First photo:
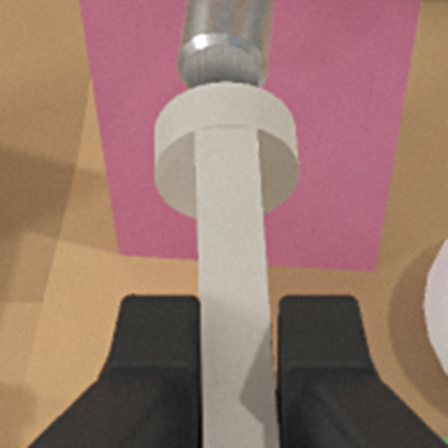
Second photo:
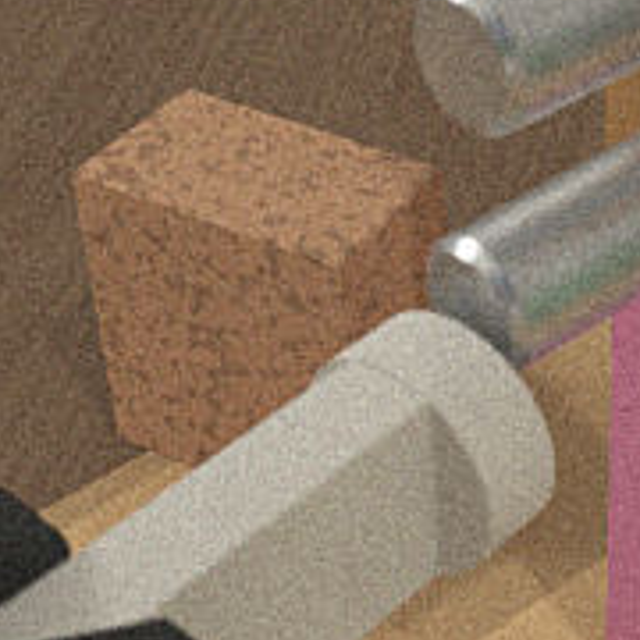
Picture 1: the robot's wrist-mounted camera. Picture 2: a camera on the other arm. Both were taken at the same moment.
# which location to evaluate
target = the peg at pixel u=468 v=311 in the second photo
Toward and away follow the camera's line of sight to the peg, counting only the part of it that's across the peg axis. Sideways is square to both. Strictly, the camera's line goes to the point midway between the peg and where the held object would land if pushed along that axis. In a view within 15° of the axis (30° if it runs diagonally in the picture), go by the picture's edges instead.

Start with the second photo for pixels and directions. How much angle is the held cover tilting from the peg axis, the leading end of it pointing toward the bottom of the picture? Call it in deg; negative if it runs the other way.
-5
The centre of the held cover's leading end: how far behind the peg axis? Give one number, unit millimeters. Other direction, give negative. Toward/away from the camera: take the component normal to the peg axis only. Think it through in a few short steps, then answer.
The second photo: leading end at (463, 416), peg at (468, 311)
The first photo: leading end at (224, 133), peg at (221, 74)
Let g be the gap along the axis, d the offset away from the second photo's camera, and s the offset downward in the second photo
s ≈ 7.1 mm
In the second photo it looks 4.7 mm out along the axis: 0.86 g + 0.51 d - 0.01 s = 4.7
In the first photo it looks 1.6 mm across the axis (right is positive): -0.59 d + 0.81 s = 1.6
Solving: g = 1.4 mm, d = 7.0 mm
So: 7.0
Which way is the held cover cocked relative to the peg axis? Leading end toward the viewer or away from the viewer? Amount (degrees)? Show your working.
If it were straight, the held cover would be seen about 61° from end-on
It's seen about 57° from end-on
Its tail end leans 61 - 57 = 4° toward the viewer, so its leading end points away from the viewer
So: away, 4°
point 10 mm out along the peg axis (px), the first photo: (214, 127)
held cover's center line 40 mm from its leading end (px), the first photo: (236, 369)
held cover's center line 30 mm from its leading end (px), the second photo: (192, 626)
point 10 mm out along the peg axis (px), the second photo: (373, 366)
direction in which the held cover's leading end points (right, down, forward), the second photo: [0.63, -0.44, 0.64]
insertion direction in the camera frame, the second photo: [0.72, -0.39, 0.57]
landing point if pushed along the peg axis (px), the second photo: (475, 408)
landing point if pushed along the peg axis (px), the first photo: (225, 126)
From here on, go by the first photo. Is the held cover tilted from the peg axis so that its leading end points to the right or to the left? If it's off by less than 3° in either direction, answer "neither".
left
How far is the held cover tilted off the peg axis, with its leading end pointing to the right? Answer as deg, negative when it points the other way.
-7
